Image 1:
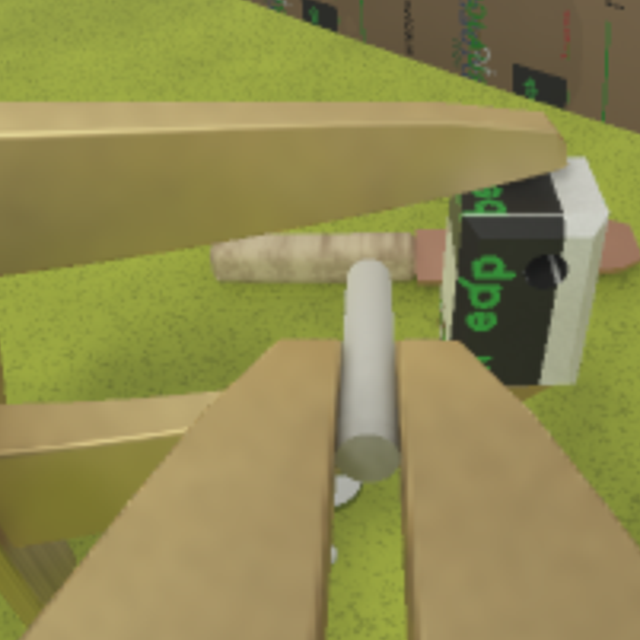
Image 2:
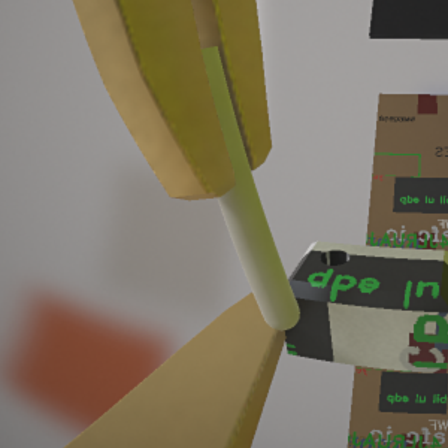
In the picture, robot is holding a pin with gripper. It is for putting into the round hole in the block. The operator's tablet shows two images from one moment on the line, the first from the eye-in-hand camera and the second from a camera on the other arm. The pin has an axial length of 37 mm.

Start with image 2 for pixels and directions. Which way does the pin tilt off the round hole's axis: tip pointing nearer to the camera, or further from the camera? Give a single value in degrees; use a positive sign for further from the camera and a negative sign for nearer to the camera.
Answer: -4
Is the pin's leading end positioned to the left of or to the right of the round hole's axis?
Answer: Left
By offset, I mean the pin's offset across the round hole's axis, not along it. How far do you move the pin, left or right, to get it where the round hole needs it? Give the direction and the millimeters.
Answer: 8.4 mm right
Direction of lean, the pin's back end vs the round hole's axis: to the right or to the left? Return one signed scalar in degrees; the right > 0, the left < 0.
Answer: -11
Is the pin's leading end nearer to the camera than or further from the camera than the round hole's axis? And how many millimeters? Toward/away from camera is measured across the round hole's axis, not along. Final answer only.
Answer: Nearer, 19.0 mm
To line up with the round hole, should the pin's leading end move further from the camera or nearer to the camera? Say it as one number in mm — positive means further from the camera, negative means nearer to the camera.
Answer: +19.0
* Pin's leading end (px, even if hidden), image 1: [368, 271]
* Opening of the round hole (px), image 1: [546, 271]
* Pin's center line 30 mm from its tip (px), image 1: [368, 411]
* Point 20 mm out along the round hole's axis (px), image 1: [577, 385]
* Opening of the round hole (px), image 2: [334, 257]
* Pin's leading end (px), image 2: [287, 326]
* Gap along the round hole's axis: 1.2 mm
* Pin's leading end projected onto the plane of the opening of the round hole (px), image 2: [288, 332]
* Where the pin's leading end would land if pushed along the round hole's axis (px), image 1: [368, 265]
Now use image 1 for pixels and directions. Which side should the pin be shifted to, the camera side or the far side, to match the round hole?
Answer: The far side, 4.6 mm.
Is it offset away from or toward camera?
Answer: Toward
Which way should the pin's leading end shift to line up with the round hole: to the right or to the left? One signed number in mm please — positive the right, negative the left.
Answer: +20.2
